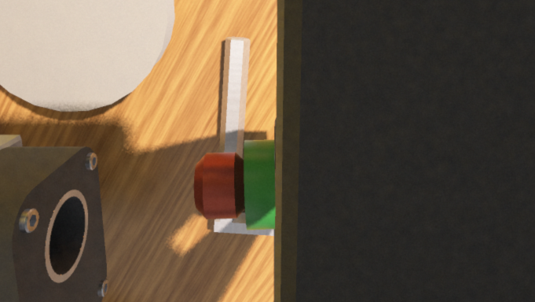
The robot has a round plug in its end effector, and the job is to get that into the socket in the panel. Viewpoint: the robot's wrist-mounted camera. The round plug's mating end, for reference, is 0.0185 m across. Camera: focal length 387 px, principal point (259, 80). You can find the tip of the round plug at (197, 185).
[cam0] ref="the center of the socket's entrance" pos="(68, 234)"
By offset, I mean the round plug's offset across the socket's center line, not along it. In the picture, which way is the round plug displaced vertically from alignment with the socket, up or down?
Up
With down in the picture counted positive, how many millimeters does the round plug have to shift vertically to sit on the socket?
12.6 mm
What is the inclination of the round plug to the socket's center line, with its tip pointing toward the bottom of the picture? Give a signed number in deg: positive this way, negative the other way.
2
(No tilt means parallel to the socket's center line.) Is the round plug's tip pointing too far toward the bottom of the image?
Yes
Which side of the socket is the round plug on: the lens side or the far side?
the far side
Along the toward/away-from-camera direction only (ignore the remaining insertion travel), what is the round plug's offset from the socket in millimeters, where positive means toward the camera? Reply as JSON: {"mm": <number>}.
{"mm": -6.5}
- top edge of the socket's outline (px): (74, 196)
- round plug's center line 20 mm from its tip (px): (266, 183)
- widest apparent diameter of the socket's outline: 80 px
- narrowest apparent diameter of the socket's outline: 33 px
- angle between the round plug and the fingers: 91 deg
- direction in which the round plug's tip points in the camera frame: [-1.00, 0.04, -0.01]
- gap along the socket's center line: 32.2 mm
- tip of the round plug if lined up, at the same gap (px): (191, 234)
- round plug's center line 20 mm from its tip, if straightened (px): (266, 185)
